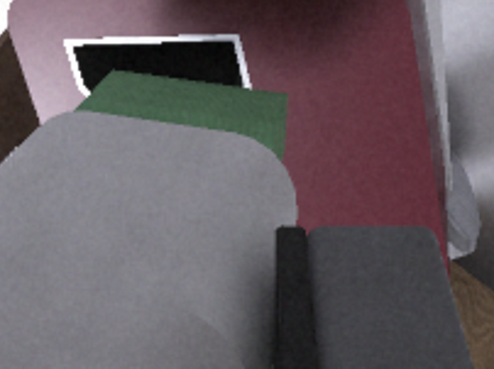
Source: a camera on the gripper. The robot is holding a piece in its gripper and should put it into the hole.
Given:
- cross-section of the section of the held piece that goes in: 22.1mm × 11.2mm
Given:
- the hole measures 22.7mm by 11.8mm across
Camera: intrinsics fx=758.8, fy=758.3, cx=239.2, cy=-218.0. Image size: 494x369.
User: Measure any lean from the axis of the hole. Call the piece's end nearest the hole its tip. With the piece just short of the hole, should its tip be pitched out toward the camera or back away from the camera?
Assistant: Out toward the camera
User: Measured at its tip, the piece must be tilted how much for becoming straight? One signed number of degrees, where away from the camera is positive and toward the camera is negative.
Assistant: -20.3°
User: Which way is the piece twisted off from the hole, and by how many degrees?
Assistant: Clockwise, 11.1°
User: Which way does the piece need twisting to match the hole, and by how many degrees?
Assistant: Counterclockwise, 11.1°
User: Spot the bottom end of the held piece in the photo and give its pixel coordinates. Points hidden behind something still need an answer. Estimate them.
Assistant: (196, 126)
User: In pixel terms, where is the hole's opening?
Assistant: (160, 79)
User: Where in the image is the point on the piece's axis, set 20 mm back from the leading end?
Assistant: (148, 214)
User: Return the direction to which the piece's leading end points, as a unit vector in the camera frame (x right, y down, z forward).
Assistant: [0.18, 0.02, 0.98]
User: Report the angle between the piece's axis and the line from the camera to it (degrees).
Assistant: 26.6
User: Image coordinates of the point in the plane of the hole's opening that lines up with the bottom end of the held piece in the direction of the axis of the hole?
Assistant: (209, 88)
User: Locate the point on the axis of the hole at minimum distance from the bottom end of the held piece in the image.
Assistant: (144, 115)
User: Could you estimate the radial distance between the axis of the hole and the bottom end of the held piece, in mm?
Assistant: 6.7
